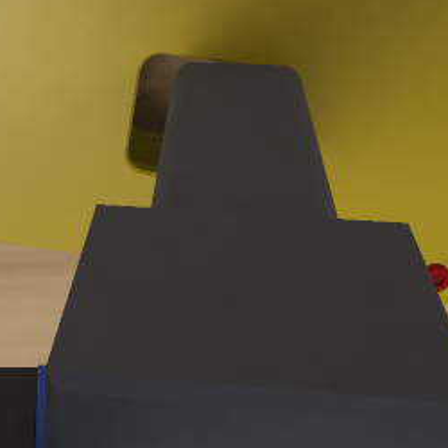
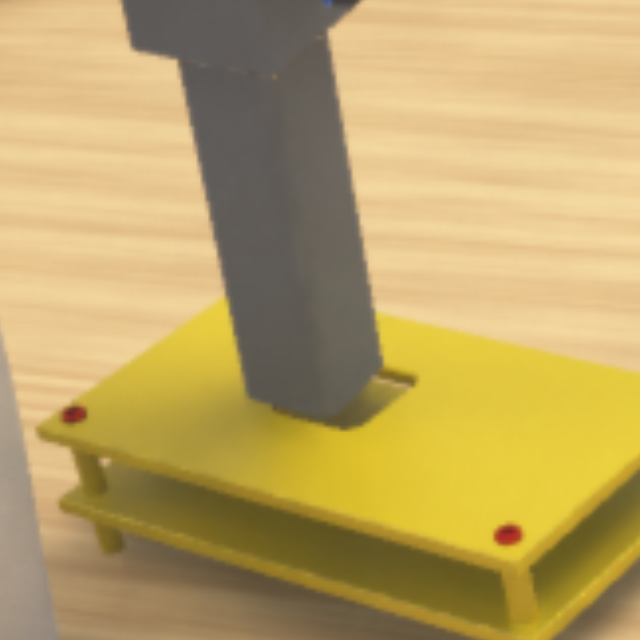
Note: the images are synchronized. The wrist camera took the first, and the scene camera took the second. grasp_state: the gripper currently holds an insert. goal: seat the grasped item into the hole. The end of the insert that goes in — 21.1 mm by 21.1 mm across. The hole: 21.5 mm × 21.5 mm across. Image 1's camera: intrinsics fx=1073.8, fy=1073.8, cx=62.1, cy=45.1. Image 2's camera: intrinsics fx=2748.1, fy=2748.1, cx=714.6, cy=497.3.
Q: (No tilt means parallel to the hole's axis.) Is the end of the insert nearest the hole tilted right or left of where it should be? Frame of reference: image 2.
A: left
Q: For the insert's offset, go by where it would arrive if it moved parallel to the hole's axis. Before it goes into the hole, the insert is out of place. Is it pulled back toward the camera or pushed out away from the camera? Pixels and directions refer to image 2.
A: Pushed out
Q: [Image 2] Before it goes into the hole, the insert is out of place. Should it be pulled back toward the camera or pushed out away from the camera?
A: Pulled back
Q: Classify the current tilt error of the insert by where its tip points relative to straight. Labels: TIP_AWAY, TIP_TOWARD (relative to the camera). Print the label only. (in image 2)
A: TIP_AWAY
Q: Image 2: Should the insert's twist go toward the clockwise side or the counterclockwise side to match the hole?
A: clockwise
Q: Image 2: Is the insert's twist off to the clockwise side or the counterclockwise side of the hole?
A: counterclockwise
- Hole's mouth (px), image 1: (196, 120)
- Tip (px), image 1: (235, 124)
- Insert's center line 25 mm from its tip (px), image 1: (236, 175)
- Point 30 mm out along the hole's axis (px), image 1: (210, 192)
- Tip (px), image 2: (315, 378)
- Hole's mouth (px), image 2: (345, 392)
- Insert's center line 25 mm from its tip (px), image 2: (294, 269)
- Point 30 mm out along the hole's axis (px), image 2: (314, 255)
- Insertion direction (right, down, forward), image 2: [0.12, 0.83, 0.54]
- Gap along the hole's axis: 2.6 mm
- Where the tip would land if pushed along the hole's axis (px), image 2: (317, 389)
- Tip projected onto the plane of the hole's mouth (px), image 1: (233, 119)
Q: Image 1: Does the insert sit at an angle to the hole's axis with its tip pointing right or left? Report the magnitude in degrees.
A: 4° right
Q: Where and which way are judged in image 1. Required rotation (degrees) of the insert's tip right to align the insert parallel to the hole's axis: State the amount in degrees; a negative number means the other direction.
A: -4
